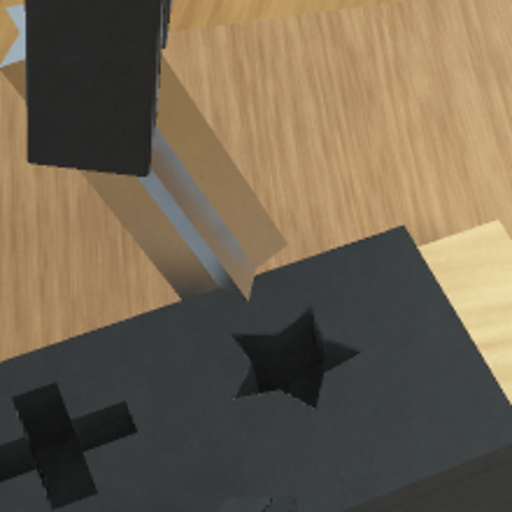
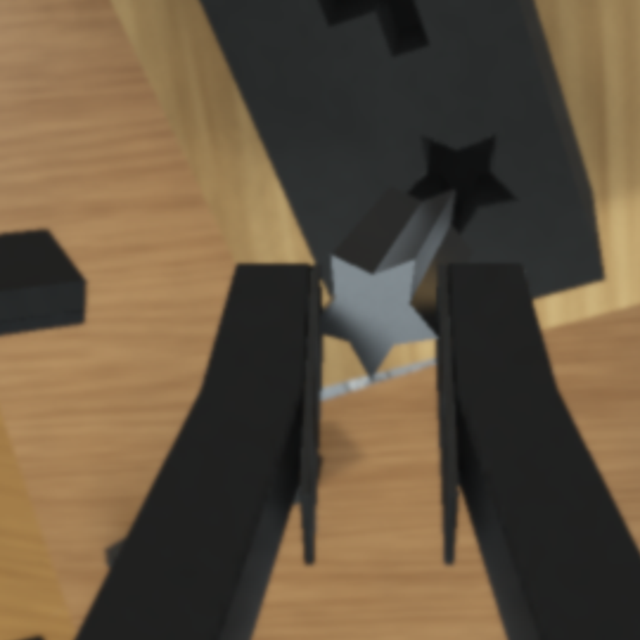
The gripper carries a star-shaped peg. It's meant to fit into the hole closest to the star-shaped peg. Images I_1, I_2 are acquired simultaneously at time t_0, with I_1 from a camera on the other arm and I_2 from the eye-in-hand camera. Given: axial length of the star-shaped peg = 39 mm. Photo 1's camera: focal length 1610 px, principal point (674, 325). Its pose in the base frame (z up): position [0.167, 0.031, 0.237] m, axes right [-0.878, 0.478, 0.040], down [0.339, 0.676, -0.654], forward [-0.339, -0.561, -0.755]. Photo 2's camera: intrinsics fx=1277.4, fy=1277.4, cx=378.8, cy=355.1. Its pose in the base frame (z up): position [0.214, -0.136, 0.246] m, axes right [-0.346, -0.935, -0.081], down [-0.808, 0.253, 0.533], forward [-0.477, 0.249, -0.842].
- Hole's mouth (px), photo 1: (291, 358)
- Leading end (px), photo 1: (229, 259)
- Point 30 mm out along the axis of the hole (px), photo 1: (254, 193)
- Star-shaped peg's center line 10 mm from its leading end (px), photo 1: (192, 207)
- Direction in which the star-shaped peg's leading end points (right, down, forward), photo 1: [0.20, 0.55, 0.81]
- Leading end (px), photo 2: (421, 231)
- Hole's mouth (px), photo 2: (458, 182)
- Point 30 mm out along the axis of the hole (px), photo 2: (451, 281)
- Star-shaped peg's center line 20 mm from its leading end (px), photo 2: (399, 268)
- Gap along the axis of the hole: 24 mm
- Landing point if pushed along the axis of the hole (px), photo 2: (430, 158)
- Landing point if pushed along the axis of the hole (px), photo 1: (261, 386)
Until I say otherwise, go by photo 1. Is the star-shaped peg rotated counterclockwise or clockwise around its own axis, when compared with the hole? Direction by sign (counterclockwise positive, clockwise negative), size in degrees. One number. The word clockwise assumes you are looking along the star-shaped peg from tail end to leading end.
-2
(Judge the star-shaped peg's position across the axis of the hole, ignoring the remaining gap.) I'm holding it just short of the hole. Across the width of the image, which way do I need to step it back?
To the right.
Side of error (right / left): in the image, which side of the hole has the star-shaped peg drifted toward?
Left
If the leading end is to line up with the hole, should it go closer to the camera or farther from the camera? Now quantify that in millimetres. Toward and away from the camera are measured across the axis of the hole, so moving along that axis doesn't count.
4 mm farther
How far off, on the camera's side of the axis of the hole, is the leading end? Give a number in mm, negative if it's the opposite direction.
4
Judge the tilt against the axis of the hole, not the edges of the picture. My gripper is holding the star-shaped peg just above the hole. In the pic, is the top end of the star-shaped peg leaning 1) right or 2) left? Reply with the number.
2
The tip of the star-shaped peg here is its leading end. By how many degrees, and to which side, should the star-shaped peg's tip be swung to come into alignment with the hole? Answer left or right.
15 degrees, left
